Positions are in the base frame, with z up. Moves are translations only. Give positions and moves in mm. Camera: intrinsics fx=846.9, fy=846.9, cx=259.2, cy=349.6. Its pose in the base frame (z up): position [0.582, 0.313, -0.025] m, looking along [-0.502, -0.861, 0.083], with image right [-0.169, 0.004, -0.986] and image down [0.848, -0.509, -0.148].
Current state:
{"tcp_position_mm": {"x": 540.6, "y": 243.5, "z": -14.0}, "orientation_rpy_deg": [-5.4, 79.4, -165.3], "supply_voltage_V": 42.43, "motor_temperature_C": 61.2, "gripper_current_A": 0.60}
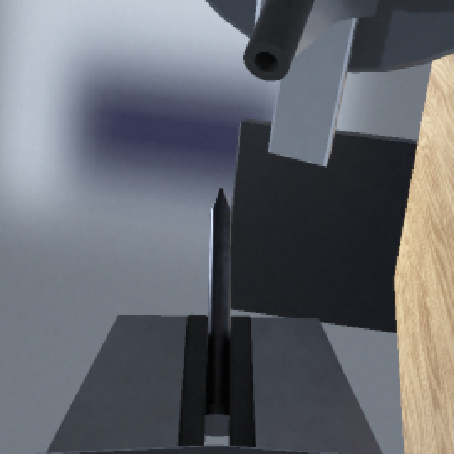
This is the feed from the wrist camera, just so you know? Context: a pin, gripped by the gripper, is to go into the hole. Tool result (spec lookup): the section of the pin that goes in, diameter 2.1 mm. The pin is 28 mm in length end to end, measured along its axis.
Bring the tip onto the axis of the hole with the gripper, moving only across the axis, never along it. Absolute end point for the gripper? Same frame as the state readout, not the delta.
{"x": 540.8, "y": 250.7, "z": -15.6}
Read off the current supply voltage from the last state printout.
42.43 V
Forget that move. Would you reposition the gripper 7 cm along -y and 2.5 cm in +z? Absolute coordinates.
{"x": 540.6, "y": 173.5, "z": 11.0}
